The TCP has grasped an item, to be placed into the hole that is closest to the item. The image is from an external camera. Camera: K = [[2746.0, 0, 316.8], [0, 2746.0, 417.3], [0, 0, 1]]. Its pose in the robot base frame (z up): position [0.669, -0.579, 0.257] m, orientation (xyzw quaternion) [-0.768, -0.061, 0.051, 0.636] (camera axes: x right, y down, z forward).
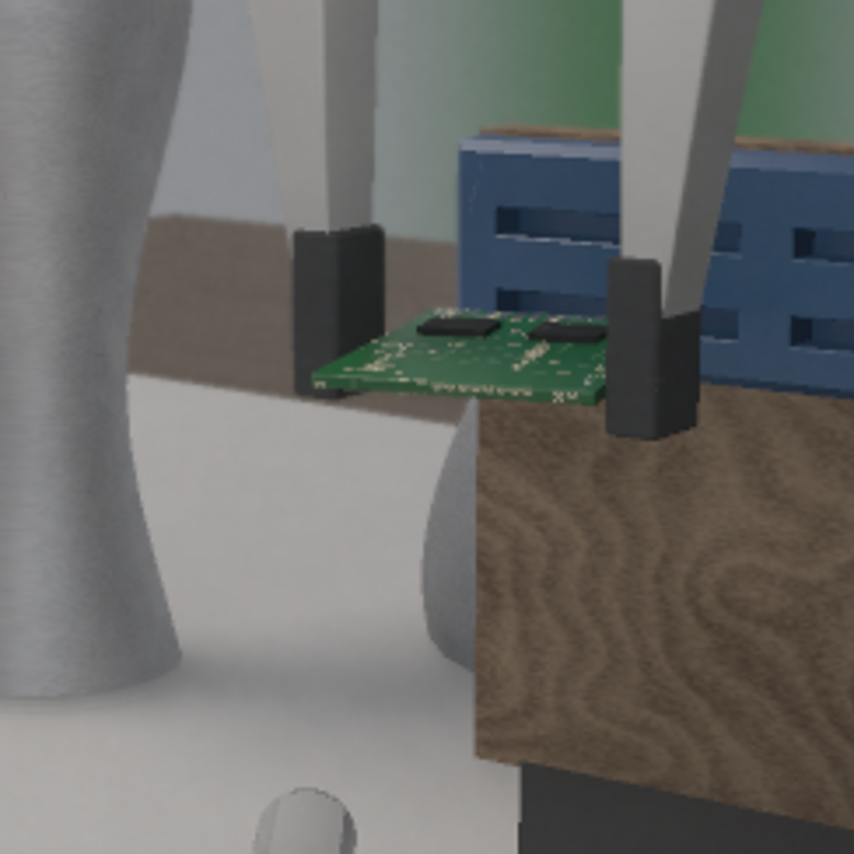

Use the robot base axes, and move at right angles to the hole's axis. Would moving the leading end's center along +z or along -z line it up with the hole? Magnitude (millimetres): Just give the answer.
-z, 1 mm

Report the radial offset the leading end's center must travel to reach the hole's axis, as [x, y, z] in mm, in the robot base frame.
[0.4, -0.2, -0.7]
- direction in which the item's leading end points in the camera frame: [0.38, -0.22, 0.90]
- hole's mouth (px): (612, 314)

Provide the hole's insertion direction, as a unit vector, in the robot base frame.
[0.45, 0.89, 0.00]
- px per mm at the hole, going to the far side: 6.8

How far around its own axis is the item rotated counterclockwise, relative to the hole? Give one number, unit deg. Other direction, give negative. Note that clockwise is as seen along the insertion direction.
0
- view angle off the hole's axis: 31 degrees

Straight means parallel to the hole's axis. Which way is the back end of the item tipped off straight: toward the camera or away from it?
The back end is tipped toward the camera.
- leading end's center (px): (561, 320)
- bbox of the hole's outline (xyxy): [495, 289, 737, 341]
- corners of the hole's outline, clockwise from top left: (495, 289), (737, 312), (737, 341), (495, 316)

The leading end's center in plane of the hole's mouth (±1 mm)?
no
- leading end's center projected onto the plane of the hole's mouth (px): (610, 309)

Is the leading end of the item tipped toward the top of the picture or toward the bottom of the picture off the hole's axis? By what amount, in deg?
up, 6 degrees

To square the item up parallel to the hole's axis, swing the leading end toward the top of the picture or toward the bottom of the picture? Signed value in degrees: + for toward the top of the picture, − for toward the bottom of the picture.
-6
